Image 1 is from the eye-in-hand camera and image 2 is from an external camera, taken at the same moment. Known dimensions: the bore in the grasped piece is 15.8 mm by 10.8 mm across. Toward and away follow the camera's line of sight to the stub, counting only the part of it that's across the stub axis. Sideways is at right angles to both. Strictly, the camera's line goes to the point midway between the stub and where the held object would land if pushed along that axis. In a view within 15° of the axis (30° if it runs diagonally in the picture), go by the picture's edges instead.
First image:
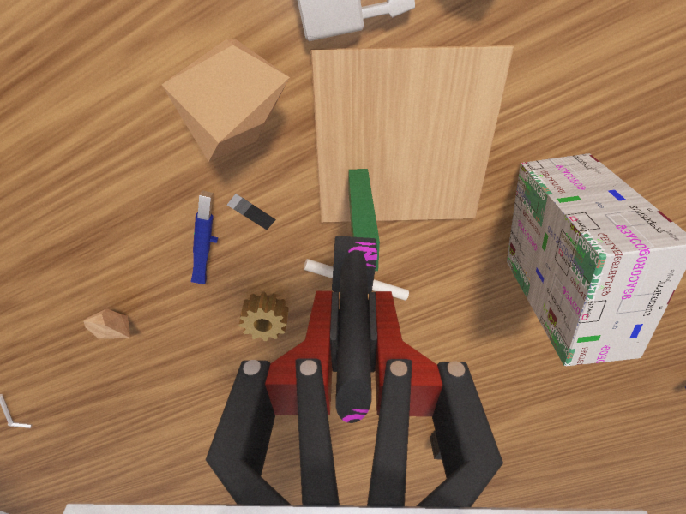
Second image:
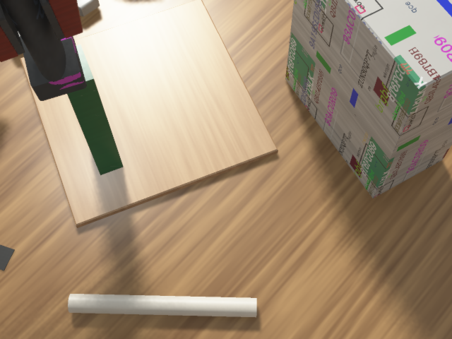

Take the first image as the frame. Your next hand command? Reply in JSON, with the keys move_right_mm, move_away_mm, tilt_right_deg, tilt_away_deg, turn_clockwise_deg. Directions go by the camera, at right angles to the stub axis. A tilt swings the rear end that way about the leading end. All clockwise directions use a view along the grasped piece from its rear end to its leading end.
{"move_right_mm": 5.0, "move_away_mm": 0.6, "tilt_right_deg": 3, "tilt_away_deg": 0, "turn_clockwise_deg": -5}
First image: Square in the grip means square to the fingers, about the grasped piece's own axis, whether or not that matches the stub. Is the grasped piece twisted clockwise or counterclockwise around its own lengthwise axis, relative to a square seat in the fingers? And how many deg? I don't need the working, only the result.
Clockwise, 5°
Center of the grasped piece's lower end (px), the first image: (353, 258)
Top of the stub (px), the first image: (366, 257)
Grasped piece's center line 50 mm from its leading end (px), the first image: (353, 364)
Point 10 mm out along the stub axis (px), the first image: (368, 273)
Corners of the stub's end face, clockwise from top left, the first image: (354, 242), (379, 241), (378, 271), (354, 271)
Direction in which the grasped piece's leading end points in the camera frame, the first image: [0.02, -0.63, 0.78]
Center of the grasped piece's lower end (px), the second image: (57, 69)
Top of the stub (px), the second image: (72, 65)
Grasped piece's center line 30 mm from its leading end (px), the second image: (27, 9)
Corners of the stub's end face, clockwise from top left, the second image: (52, 53), (80, 44), (93, 78), (64, 88)
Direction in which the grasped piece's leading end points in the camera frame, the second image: [0.06, 0.43, 0.90]
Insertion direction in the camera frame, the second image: [0.02, 0.45, 0.89]
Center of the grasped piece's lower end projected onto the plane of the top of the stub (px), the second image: (57, 70)
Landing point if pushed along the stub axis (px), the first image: (353, 257)
